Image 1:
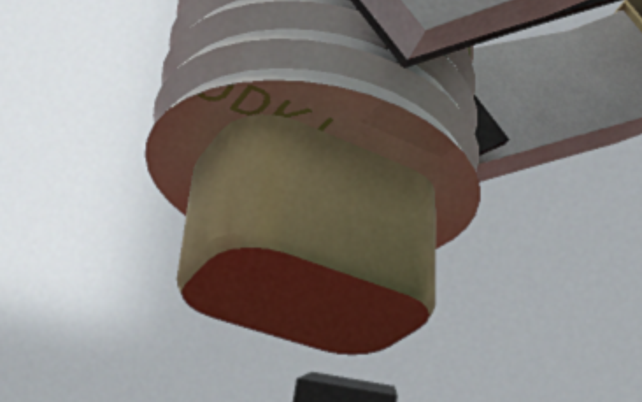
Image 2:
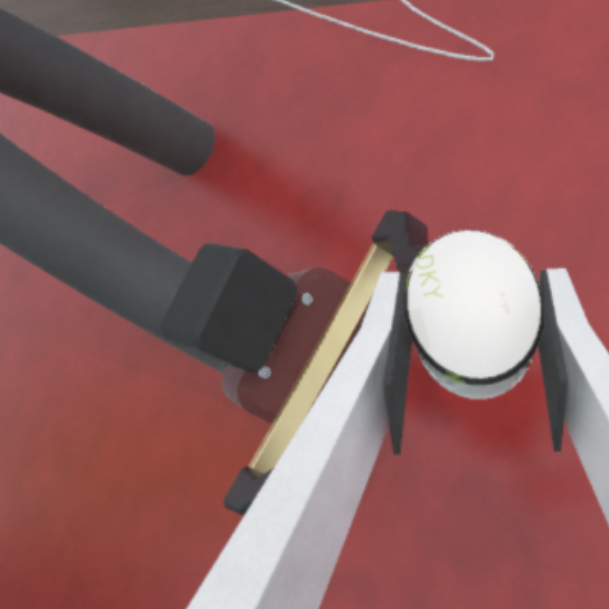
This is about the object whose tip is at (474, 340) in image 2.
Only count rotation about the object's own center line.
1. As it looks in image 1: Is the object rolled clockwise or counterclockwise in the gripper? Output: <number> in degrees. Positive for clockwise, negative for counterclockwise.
13

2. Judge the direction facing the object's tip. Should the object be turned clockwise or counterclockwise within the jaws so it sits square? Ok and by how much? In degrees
Counterclockwise, 13°
